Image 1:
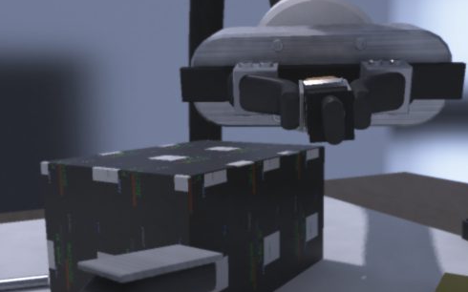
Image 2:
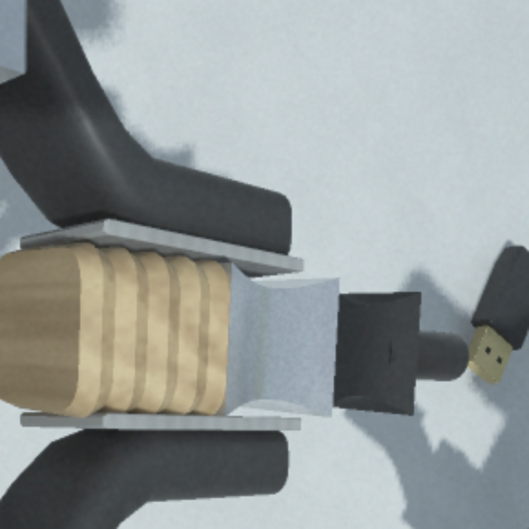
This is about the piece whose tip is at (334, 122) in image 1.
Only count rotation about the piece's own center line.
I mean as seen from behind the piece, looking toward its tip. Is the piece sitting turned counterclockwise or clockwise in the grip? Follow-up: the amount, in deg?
Clockwise, 4 degrees

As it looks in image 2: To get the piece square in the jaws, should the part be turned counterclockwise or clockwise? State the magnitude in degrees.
Counterclockwise, 4 degrees

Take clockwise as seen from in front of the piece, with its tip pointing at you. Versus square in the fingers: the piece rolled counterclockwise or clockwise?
Counterclockwise
